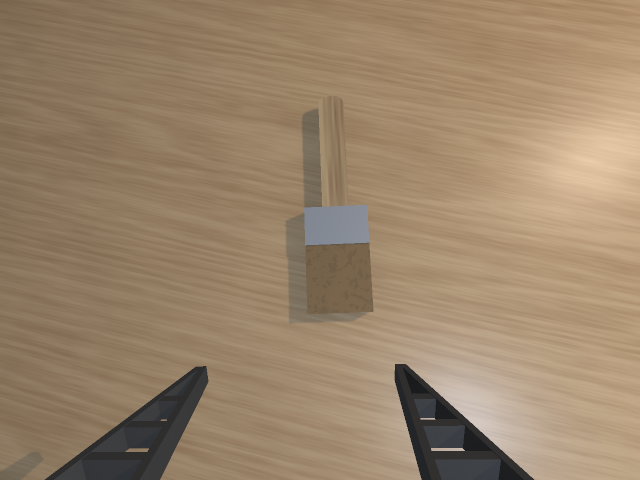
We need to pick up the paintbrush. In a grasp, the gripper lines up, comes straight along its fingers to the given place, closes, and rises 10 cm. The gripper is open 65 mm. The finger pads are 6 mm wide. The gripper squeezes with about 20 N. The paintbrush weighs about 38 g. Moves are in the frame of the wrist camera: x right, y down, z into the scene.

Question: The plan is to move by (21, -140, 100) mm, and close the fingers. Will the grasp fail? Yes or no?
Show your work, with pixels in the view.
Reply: Open fingertips: (291, 96) and (392, 92)
Their height above the table: 35 mm
Way in: clear.
Between the pads: nothing. They close 24 mm short of it.
Answer: Yes

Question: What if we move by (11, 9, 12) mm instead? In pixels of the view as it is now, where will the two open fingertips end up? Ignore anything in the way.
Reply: (245, 384) and (415, 383)

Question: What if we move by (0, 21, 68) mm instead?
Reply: (248, 362) and (367, 361)
